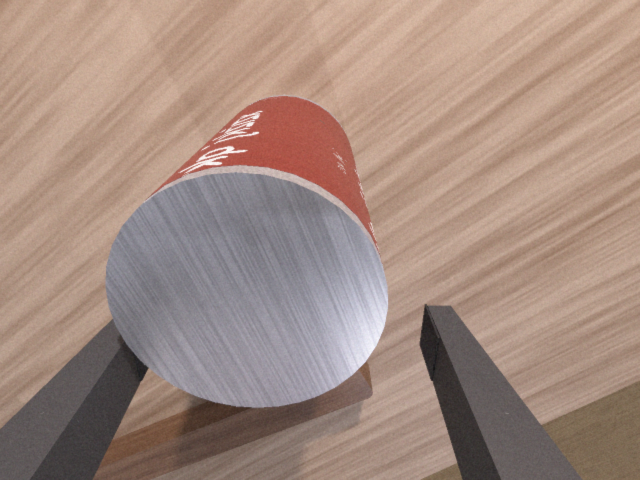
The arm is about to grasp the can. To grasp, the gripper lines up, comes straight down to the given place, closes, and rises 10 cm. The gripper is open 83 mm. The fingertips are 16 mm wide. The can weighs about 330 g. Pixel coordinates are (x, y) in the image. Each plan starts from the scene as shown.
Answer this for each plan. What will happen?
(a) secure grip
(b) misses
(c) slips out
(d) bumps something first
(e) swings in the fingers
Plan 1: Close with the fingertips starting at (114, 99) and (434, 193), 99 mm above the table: c
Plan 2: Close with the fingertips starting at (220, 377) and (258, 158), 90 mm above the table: d
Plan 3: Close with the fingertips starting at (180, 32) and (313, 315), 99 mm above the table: d
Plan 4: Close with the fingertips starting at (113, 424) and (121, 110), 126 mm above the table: b
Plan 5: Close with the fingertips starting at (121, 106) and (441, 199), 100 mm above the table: c
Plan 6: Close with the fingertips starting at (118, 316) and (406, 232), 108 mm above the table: a
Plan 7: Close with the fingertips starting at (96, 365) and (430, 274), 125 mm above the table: b
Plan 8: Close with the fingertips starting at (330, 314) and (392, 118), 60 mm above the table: c
